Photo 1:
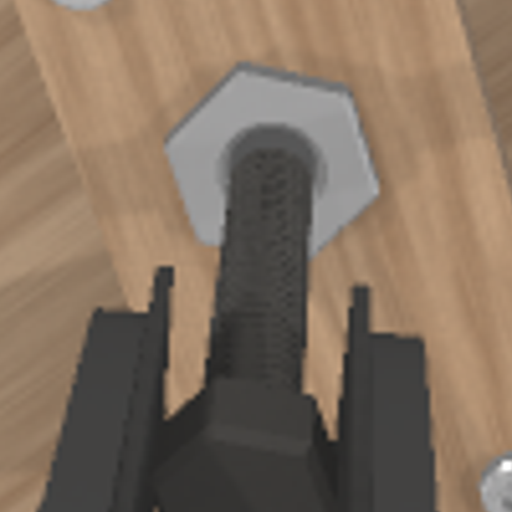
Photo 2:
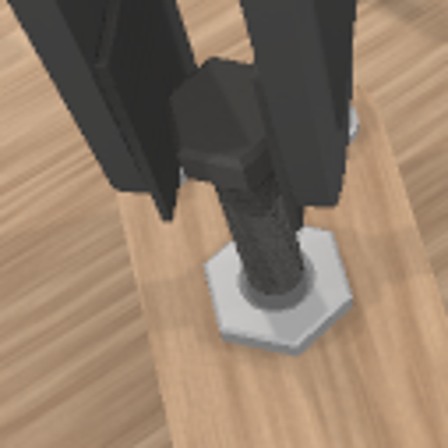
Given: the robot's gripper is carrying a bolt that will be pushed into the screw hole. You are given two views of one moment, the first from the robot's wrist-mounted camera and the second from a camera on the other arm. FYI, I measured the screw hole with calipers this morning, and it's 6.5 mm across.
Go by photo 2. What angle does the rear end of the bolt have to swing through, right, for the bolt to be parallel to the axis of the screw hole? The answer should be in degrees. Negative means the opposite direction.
+2
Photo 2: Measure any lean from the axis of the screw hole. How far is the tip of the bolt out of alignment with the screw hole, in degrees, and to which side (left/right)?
2 degrees, right
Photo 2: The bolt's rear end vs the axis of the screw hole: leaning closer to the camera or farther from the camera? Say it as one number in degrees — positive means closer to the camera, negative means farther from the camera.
+6
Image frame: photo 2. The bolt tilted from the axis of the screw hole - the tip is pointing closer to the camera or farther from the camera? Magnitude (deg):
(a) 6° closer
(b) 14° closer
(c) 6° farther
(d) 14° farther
c
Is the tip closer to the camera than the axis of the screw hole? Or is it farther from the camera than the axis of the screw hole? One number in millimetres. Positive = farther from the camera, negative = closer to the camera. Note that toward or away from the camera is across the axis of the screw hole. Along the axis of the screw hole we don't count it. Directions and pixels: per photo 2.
0
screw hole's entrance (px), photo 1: [272, 173]
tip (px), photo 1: [271, 182]
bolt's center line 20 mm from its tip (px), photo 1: [256, 353]
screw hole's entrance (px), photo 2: [276, 278]
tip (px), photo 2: [275, 269]
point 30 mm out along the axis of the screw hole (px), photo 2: [240, 107]
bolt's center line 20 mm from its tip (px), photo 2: [248, 182]
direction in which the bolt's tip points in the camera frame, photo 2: [-0.02, 0.38, 0.92]
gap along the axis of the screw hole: 2 mm
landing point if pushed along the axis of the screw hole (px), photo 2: [277, 277]
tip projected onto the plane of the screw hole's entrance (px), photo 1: [272, 172]
